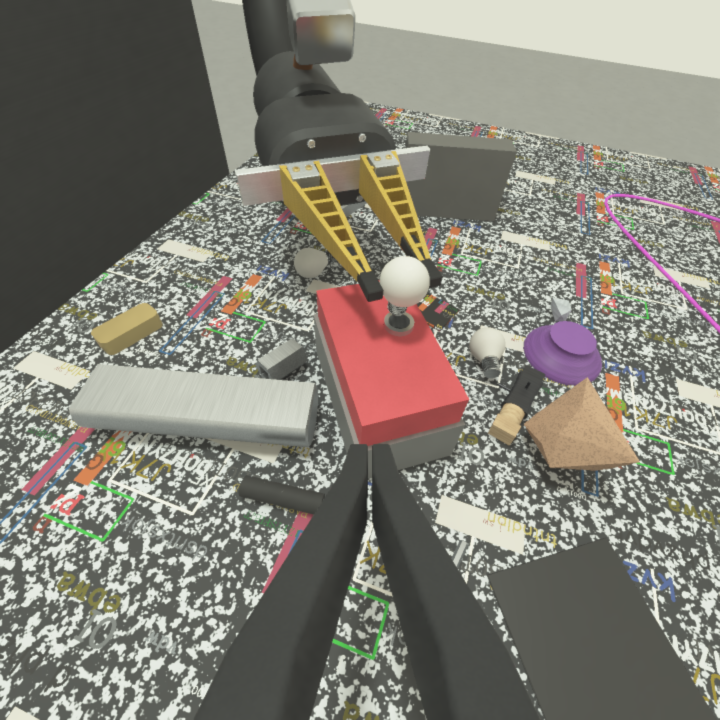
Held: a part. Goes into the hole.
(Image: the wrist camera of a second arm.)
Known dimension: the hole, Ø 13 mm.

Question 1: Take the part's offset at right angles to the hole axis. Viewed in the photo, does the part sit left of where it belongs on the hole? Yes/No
Yes
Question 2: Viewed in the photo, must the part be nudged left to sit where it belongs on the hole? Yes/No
No
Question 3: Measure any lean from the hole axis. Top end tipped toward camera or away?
toward
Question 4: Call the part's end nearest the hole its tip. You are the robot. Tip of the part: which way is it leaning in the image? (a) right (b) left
b
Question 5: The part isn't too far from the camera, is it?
Yes, it is.
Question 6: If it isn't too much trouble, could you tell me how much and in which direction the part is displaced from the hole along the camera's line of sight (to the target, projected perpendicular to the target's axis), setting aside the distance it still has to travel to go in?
4.7 mm away from the camera
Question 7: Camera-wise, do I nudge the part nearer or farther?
nearer
